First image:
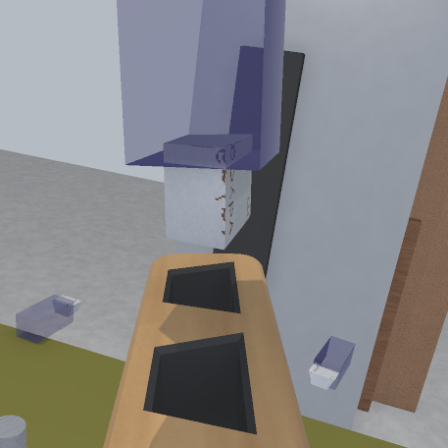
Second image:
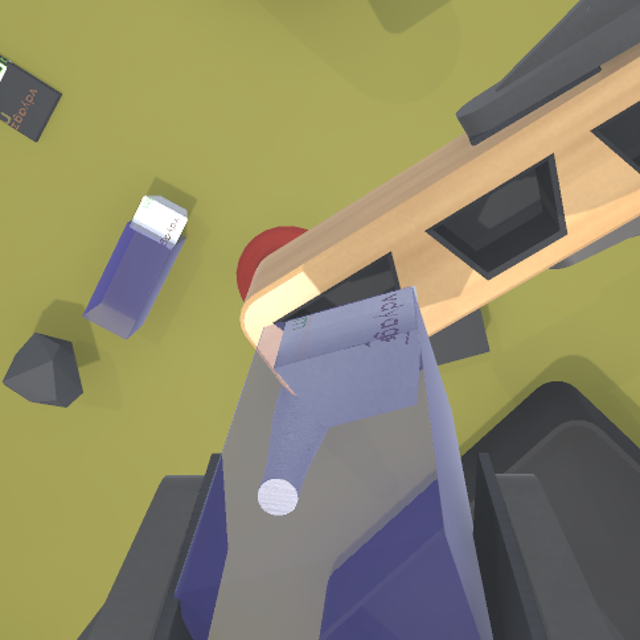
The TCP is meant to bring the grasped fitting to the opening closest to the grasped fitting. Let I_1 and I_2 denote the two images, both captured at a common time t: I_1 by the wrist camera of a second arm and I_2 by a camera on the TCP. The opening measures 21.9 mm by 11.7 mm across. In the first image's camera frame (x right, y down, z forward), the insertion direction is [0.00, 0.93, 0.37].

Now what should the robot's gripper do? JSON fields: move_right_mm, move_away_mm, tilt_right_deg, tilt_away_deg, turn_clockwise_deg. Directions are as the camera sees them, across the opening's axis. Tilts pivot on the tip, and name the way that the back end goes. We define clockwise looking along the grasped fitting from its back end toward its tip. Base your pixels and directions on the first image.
{"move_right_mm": -1.3, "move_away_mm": 2.5, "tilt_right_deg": 0, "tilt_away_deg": -2, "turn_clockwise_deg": -15}
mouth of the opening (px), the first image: [201, 284]
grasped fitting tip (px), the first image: [208, 230]
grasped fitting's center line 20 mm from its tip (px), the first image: [208, 112]
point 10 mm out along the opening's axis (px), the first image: [201, 234]
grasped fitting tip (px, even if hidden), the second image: [360, 332]
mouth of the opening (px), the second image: [352, 318]
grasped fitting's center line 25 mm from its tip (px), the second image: [357, 420]
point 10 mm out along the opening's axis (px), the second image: [352, 343]
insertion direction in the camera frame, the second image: [0.00, -0.31, 0.95]
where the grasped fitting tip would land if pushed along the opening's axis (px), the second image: [360, 304]
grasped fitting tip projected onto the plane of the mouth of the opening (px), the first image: [208, 290]

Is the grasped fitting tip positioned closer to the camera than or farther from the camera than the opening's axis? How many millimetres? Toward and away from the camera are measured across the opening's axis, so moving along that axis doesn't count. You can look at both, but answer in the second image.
2.4 mm closer

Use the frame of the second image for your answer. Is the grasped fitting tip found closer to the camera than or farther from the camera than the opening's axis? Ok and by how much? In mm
2.4 mm closer
